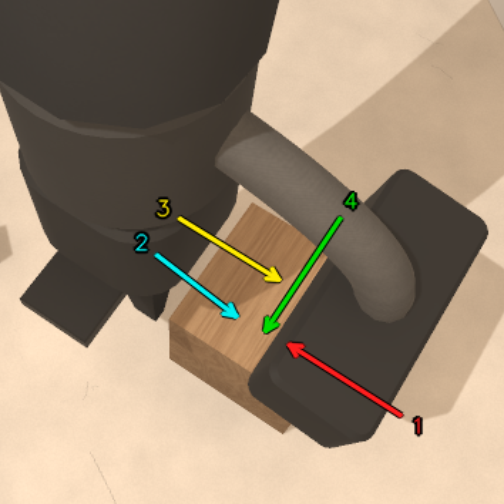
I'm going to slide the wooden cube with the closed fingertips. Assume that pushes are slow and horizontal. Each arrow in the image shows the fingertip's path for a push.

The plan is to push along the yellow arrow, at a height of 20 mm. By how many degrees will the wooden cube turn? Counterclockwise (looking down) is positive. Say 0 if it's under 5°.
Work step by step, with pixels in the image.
The push goes from (179, 218) to (278, 279).
In the image, it goes mostly right.
The center of mass is at (268, 322). Projected to the push's height, it's at (266, 328).
The push's line passes above the center of mass.
Pushing right, above the center of mass, turns it clockwise.
Answer: -25
